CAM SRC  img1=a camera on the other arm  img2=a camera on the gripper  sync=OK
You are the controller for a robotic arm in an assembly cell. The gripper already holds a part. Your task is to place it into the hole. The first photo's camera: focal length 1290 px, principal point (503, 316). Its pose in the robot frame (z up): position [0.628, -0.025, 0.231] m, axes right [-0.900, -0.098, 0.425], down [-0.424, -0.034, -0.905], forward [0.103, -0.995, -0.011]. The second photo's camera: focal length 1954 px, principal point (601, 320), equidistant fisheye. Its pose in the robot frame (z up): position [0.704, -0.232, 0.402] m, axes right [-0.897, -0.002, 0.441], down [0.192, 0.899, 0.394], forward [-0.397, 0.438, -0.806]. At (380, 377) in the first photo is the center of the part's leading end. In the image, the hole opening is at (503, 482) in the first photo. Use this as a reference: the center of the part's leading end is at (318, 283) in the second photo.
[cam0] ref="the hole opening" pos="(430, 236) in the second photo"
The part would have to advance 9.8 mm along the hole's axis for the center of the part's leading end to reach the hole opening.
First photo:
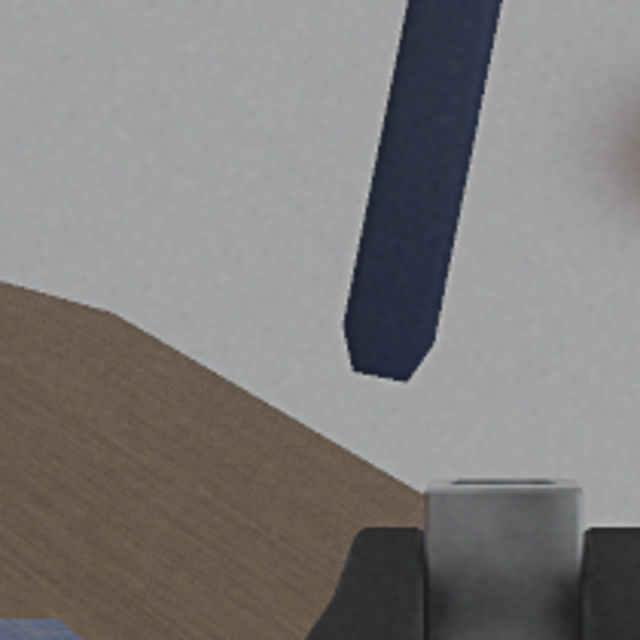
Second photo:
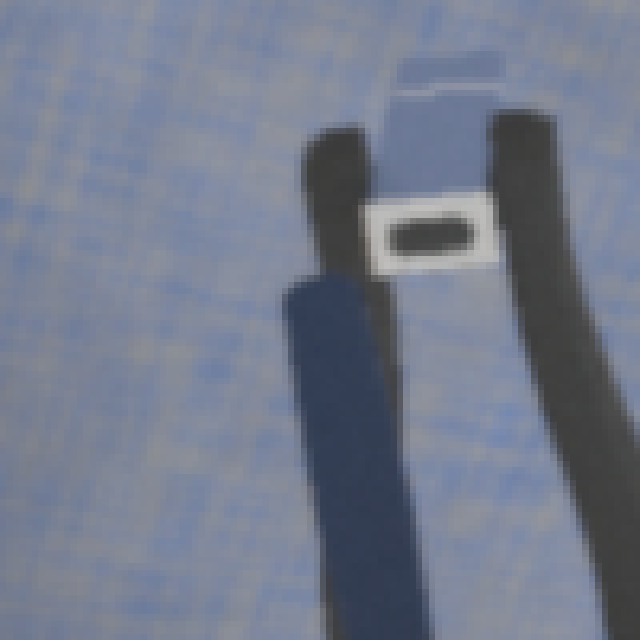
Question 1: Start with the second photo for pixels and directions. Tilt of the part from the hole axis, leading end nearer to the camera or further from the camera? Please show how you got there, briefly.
Leading end at (318, 283)
50 mm back along its center line: (366, 524)
If it were straight, that would be at (253, 534)
The difference has a component of 27.0 px nearer to the camera
At about 9.8 px/mm, that's 27.0 / 9.8 = 2.8 mm
Its tail end leans asin(2.8 / 50) = 3° that way, so its leading end points further from the camera
Answer: Further
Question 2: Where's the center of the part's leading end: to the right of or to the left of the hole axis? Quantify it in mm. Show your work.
Leading end at (318, 283), hole at (430, 236)
Gap along the axis ≈ 9.8 mm
Pushed straight in, it lands at (328, 245)
Its miss has a component of 97.8 px to the left
Scale that way ≈ 8.93 px/mm
Offset = 97.8 / 8.93 = 11.0 mm
Answer: Left, 11.0 mm
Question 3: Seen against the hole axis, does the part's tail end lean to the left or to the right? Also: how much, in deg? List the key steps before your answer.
Leading end at (318, 283)
50 mm back along its center line: (366, 524)
If it were straight, that would be at (253, 534)
The difference has a component of 109.0 px to the right
At about 11.74 px/mm, that's 109.0 / 11.74 = 9.3 mm
Its tail end leans asin(9.3 / 50) = 11° that way, so its leading end points to the left
Answer: Right, 11°
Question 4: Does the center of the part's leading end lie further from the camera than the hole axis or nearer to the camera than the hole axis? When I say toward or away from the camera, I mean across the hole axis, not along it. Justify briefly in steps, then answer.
The second photo: leading end at (318, 283), hole at (430, 236)
The first photo: leading end at (380, 377), hole at (503, 482)
Let g be the gap along the axis, d the offset away from the second photo's camera, and s the offset to the right in the second photo
s ≈ -11.0 mm
In the second photo it looks 6.8 mm out along the axis: 0.41 g + 0.91 d + 0.06 s = 6.8
In the first photo it looks 9.8 mm out along the axis: 0.99 g - 0.1 d - 0.03 s = 9.8
Solving: g = 9.9 mm, d = 3.7 mm
Answer: Further
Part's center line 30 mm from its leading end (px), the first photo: (442, 63)
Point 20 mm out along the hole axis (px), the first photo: (503, 267)
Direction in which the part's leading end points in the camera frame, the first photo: [-0.19, 0.98, -0.02]
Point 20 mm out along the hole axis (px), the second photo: (418, 316)
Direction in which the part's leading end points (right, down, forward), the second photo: [-0.21, -0.43, 0.88]
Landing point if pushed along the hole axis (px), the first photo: (379, 482)
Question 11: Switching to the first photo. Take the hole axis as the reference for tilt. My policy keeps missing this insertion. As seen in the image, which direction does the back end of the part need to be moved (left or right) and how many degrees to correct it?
Left, 11 degrees
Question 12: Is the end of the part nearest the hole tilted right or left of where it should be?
left
